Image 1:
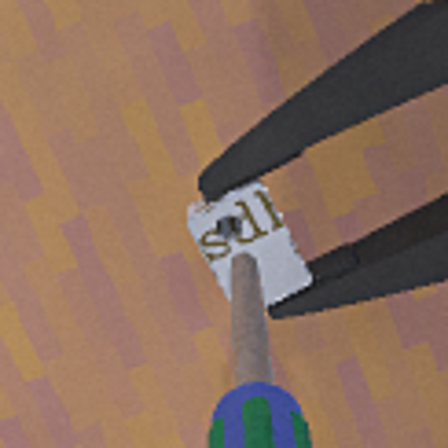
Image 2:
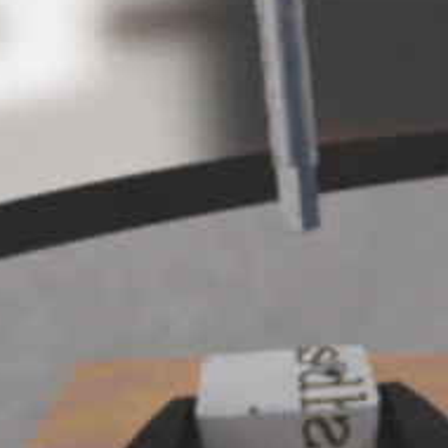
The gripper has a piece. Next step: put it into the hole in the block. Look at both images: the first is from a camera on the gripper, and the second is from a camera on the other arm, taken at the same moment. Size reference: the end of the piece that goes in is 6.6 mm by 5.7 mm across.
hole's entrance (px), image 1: (229, 227)
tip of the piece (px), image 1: (243, 264)
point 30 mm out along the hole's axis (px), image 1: (234, 257)
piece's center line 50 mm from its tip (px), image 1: (250, 347)
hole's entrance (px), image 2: (331, 368)
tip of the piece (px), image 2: (301, 228)
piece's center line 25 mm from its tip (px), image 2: (285, 65)
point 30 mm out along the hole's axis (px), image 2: (323, 193)
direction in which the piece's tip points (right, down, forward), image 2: [0.10, 0.89, 0.45]
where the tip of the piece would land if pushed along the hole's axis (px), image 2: (309, 371)
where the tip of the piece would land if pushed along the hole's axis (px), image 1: (238, 239)
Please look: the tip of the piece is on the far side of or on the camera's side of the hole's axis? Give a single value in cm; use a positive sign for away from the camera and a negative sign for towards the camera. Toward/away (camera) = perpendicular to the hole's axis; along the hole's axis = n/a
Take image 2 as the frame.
-0.07
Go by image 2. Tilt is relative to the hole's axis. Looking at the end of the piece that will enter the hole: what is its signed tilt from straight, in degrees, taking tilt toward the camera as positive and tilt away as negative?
3°
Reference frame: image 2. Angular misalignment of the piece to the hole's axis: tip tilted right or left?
right
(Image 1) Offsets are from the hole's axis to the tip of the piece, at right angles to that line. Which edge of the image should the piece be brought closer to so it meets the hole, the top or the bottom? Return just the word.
top
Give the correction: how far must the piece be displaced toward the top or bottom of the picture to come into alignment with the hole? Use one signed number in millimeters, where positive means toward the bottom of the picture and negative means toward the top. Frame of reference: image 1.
-3.0 mm
